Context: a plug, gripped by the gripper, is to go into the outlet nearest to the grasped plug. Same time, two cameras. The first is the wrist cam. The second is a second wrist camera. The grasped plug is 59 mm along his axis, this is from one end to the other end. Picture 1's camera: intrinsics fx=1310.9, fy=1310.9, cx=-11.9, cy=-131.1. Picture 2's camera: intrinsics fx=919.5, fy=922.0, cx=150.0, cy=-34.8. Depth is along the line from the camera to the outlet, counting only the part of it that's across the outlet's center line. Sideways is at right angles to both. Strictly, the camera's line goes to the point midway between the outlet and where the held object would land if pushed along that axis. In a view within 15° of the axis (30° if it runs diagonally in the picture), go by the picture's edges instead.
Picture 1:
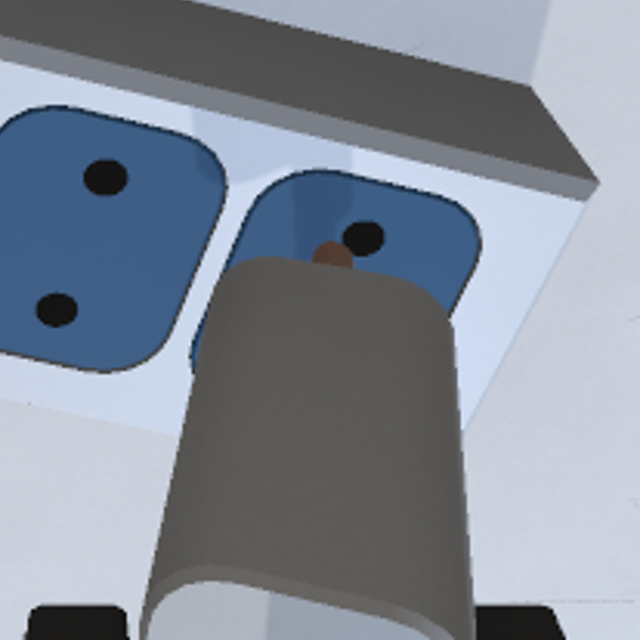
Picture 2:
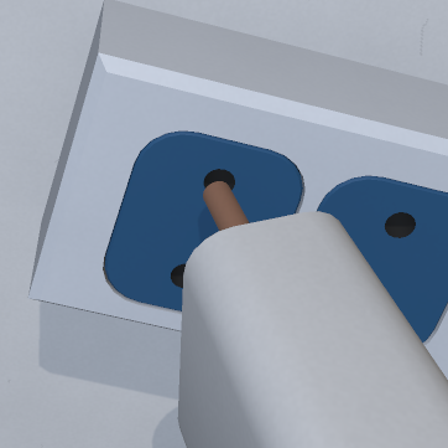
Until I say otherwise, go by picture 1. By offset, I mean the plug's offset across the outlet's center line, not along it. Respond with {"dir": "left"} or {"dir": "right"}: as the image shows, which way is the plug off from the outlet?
{"dir": "left"}

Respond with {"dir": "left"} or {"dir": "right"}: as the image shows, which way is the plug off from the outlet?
{"dir": "left"}

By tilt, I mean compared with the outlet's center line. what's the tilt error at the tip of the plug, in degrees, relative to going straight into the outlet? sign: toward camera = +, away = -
-11°

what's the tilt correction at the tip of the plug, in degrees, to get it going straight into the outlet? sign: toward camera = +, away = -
+11°

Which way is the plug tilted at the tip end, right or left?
Right

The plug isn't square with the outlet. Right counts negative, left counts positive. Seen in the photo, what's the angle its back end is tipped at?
13°

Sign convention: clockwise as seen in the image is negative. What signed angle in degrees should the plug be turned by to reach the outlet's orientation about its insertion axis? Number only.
-16
